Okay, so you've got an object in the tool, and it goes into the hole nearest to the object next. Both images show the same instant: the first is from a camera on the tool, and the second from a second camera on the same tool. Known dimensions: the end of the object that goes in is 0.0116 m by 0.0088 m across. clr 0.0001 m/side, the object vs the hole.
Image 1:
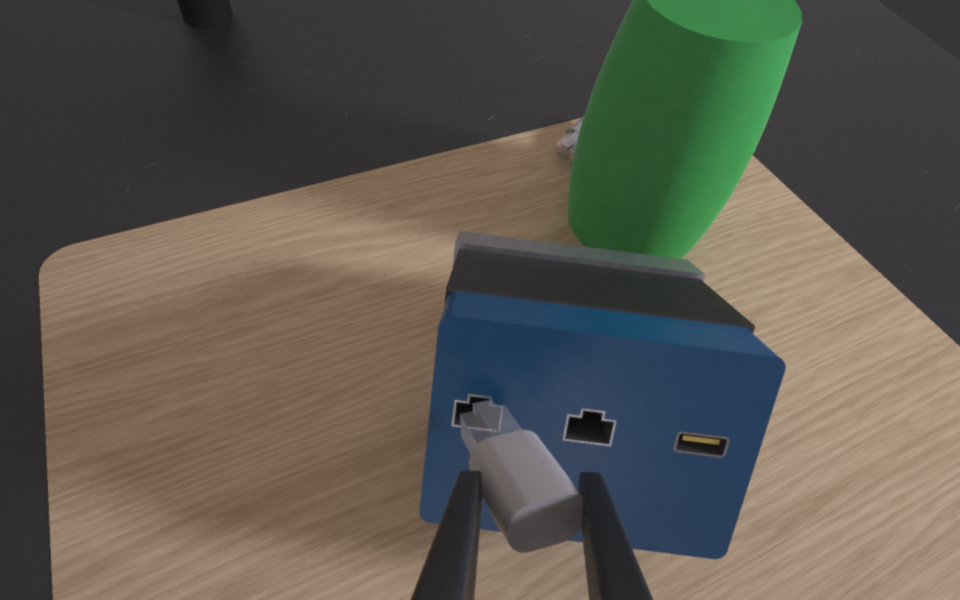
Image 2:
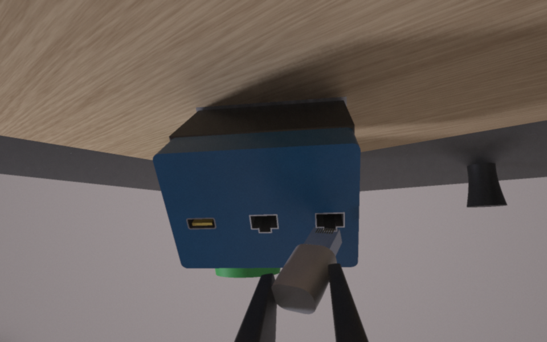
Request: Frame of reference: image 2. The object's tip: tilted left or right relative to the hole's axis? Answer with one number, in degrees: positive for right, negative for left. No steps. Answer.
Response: 21

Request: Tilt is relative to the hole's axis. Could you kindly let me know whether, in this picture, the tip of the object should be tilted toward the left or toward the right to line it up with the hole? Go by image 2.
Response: The tip should be tilted toward the left.

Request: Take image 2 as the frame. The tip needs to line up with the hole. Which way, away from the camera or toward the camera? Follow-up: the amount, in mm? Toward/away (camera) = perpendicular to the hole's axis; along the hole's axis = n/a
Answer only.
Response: Toward, 3 mm

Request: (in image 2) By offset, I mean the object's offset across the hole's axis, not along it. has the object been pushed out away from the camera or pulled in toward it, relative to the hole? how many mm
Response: pushed out away from the camera, 3 mm

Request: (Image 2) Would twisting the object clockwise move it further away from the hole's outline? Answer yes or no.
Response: No

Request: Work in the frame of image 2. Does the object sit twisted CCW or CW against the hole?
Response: It sits twisted 9° CCW.

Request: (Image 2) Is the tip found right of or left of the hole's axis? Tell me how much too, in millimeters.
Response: Left, 1 mm

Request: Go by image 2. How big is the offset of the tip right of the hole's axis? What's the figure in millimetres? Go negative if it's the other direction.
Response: -1
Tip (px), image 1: (482, 420)
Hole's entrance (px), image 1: (477, 416)
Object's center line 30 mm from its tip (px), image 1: (531, 497)
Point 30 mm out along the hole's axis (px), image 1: (470, 487)
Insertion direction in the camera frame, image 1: [0.04, -0.31, 0.95]
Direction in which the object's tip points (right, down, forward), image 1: [-0.32, -0.33, 0.89]
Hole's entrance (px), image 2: (329, 220)
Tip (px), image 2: (327, 234)
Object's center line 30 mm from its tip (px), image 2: (301, 283)
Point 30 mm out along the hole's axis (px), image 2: (335, 267)
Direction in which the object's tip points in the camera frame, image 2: [0.45, -0.42, 0.79]
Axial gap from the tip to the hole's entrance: 7 mm
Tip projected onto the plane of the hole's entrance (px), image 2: (327, 225)
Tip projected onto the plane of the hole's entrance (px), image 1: (483, 407)

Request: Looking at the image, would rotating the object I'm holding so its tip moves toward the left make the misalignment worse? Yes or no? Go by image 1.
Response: Yes

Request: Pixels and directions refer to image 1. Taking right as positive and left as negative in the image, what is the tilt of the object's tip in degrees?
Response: -21°
